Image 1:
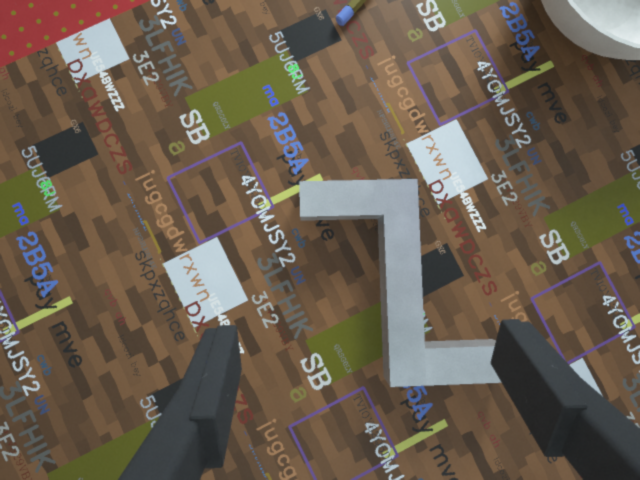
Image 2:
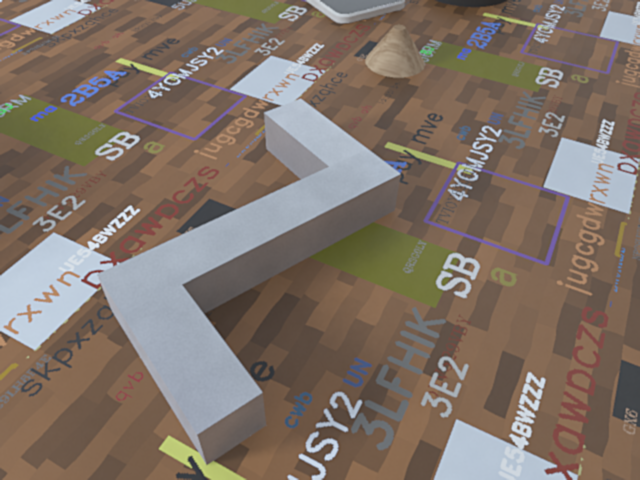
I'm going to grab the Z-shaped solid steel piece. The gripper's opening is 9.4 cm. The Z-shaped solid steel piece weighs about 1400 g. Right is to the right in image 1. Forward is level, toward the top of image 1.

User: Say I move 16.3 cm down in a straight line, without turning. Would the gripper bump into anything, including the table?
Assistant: Yes.
